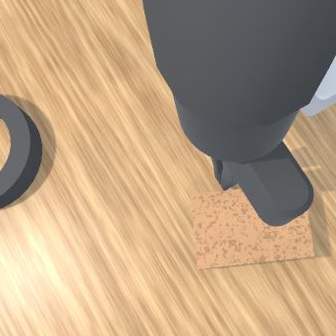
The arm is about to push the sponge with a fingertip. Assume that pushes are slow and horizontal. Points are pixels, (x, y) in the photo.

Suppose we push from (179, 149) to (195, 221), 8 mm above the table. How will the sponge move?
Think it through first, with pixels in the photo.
In the photo, it goes mostly down.
The center of mass is at (250, 226).
The push's line passes left of the center of mass.
Pushing down, left of the center of mass, turns it counterclockwise.
Answer: It slides, and turns counterclockwise by about 20° (seen from above).
